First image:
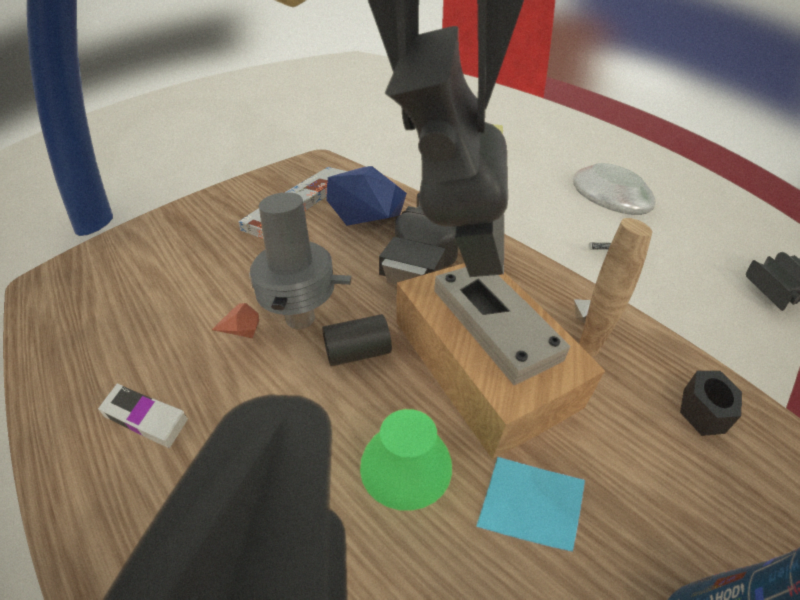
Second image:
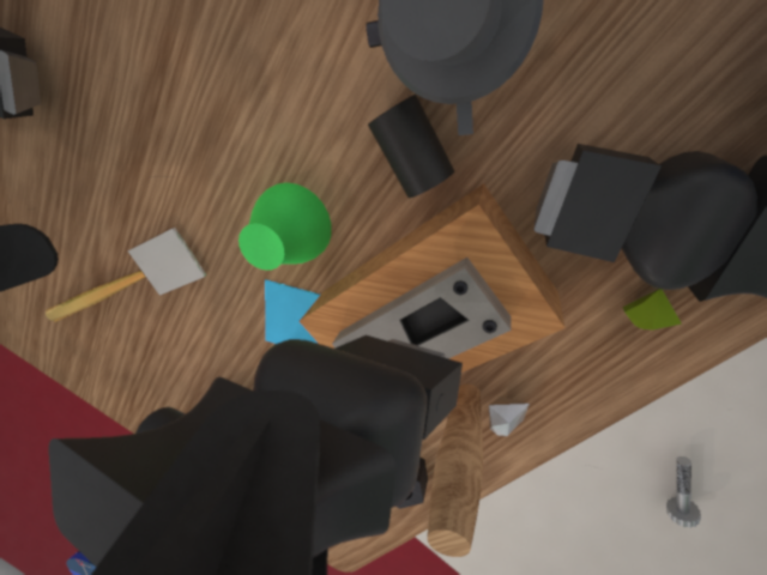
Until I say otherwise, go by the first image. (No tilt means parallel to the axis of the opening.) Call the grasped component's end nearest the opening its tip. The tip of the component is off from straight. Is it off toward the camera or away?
away
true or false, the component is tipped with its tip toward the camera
false
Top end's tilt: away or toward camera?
toward
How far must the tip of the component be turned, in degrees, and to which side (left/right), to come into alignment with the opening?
17 degrees, left
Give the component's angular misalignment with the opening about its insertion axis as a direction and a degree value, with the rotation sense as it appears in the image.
clockwise 38 deg
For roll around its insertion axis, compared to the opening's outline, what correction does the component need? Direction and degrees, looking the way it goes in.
Counterclockwise 38°
